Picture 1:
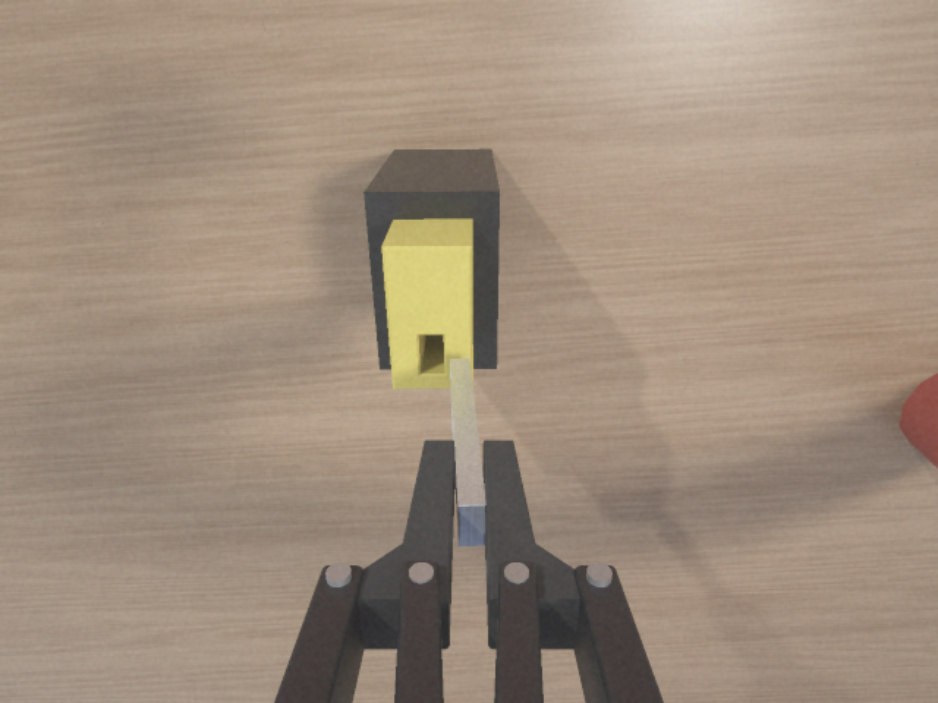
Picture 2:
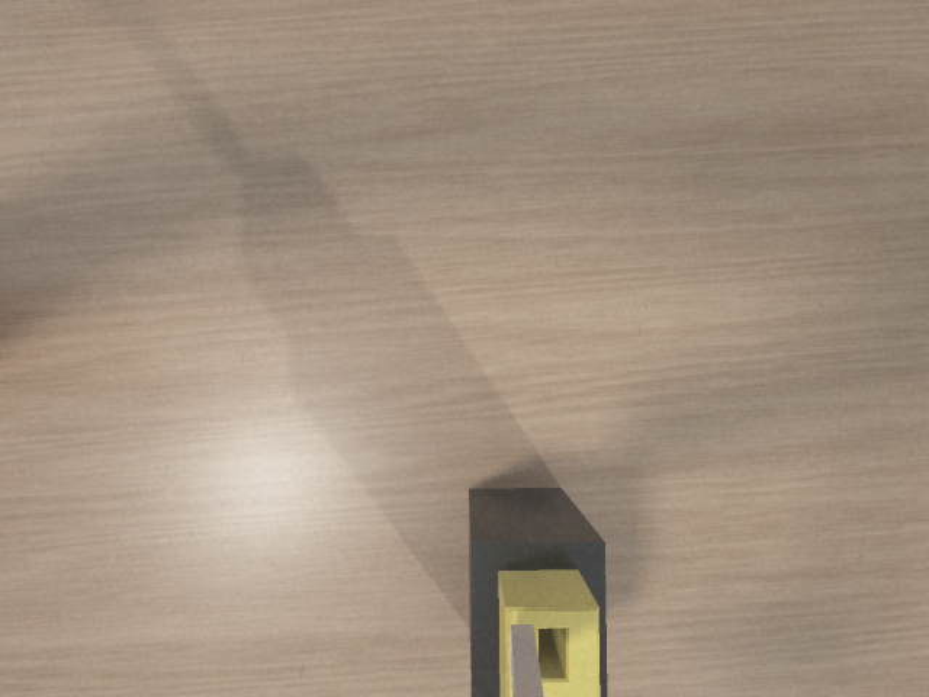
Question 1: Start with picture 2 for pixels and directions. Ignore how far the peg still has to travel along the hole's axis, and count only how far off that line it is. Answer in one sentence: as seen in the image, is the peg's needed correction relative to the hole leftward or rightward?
Its needed correction is rightward.
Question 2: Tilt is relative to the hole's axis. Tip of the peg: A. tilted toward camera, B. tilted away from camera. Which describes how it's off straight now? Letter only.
B
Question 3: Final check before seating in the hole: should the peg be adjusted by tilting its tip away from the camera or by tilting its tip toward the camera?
It should be adjusted by tilting its tip 1.7° toward the camera.
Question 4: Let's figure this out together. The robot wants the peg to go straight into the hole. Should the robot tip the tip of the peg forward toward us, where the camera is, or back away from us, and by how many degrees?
Forward toward us, 1.7 degrees.
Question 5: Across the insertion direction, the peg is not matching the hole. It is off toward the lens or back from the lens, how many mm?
Toward the lens, 6.7 mm.
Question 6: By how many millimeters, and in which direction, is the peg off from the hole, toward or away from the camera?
6.7 mm toward the camera
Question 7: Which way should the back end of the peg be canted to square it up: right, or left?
It should be canted right.
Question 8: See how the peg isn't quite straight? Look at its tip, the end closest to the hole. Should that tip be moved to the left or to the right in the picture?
Left
